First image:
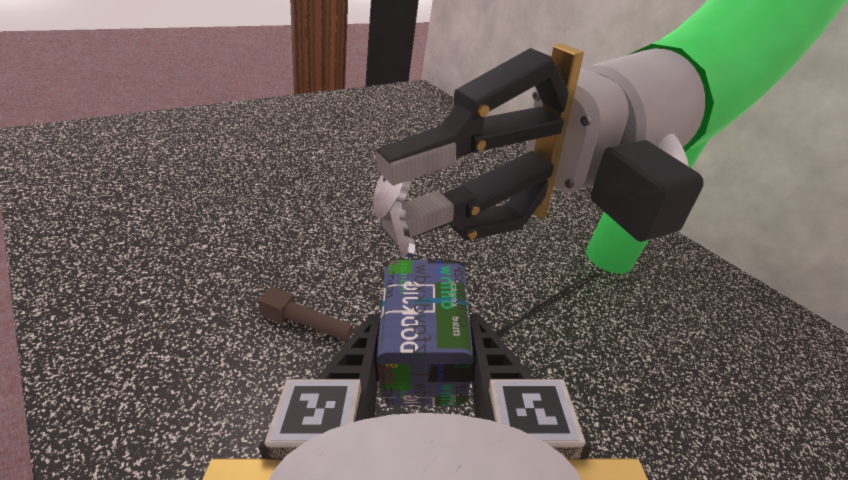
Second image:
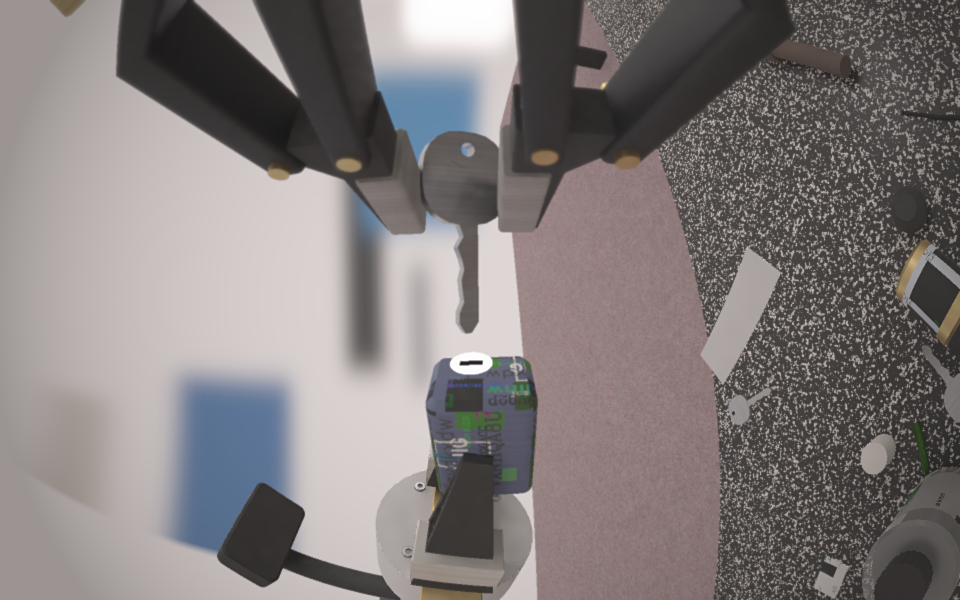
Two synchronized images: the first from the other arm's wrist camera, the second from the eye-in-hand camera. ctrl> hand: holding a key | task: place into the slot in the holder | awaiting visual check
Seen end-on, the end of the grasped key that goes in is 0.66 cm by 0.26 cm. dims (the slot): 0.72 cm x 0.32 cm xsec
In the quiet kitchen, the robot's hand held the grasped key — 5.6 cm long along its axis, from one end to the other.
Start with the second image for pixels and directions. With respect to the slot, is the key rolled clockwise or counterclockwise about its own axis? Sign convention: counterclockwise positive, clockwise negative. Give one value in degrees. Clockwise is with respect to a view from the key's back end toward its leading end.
31
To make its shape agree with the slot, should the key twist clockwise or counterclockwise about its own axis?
Clockwise
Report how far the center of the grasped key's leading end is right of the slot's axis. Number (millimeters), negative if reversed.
-1
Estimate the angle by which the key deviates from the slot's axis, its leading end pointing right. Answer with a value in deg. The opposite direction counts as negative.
-2
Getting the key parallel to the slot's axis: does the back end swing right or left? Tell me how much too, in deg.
2 deg left
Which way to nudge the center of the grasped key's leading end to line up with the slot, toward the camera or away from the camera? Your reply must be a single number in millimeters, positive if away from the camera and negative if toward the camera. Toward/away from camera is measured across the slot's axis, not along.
2
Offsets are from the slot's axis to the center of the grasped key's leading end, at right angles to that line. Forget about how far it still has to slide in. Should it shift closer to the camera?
No
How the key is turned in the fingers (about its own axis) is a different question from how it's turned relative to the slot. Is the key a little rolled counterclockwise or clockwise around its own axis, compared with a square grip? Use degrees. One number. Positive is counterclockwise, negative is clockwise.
31
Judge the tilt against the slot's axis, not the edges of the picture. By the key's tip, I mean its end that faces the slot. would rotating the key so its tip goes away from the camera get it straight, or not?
yes
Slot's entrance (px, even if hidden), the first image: x=403, y=279
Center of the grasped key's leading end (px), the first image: x=409, y=254
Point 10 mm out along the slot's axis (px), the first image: x=404, y=258
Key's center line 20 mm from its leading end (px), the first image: x=400, y=221
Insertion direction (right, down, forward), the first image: [0.00, 0.68, -0.73]
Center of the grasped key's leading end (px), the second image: x=466, y=332
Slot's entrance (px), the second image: x=471, y=363
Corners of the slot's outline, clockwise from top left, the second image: x=459, y=360, x=483, y=360, x=483, y=365, x=458, y=366
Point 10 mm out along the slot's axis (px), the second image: x=469, y=333
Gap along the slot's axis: 11 mm
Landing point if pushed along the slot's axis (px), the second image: x=468, y=366
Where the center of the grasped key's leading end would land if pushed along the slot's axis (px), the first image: x=409, y=278
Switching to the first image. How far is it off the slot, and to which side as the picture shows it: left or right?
2 mm to the right
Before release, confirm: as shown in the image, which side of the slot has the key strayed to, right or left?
Right
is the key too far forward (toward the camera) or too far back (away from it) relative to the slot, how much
too far forward, 1 mm
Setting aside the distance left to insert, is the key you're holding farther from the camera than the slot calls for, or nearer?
Nearer
